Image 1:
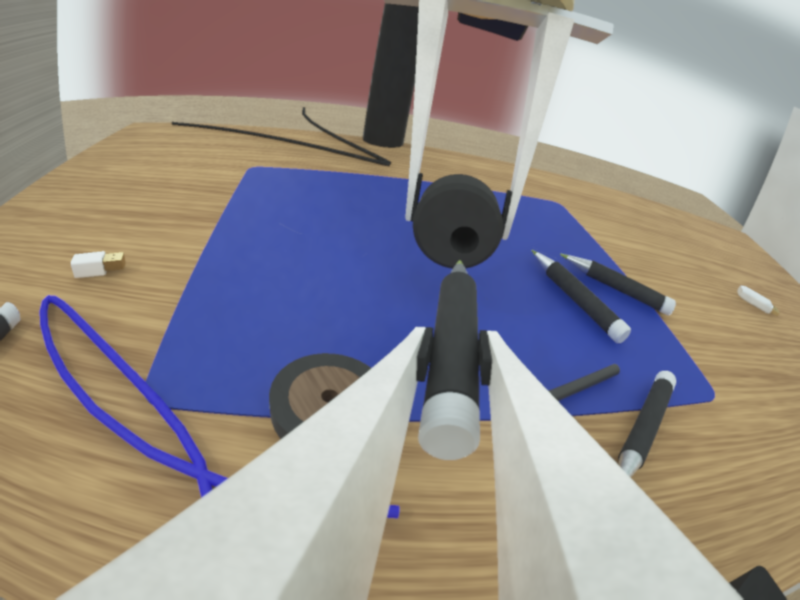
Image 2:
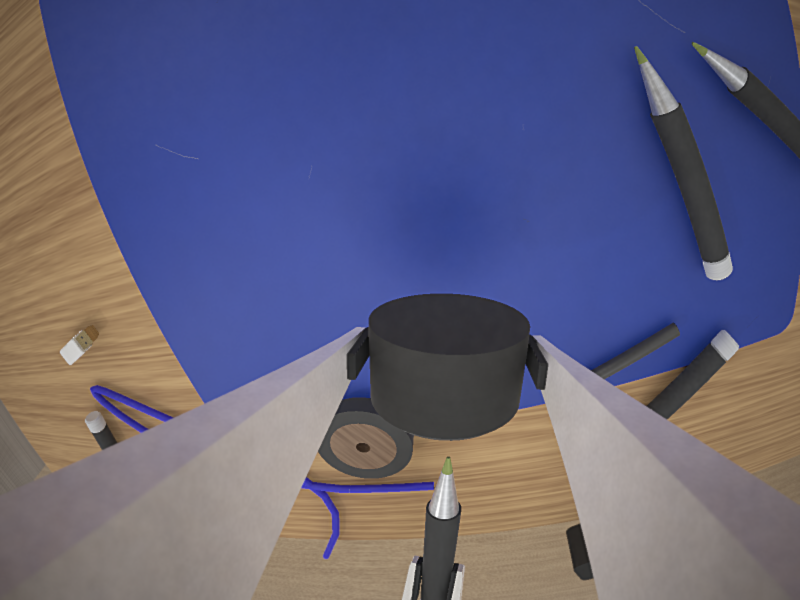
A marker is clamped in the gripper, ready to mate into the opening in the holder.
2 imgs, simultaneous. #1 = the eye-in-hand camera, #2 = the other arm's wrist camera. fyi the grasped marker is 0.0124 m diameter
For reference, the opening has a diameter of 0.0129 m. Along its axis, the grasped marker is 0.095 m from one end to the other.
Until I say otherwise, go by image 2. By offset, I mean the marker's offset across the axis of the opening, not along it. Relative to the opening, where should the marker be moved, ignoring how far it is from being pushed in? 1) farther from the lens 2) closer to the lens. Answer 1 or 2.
2
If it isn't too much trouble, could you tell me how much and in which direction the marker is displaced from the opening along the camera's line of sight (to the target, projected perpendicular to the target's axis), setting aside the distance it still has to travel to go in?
0.8 mm away from the camera
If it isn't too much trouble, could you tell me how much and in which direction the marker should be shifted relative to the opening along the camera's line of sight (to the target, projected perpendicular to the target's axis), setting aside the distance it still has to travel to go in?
0.8 mm toward the camera
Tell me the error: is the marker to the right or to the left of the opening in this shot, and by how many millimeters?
To the left, 1.7 millimeters
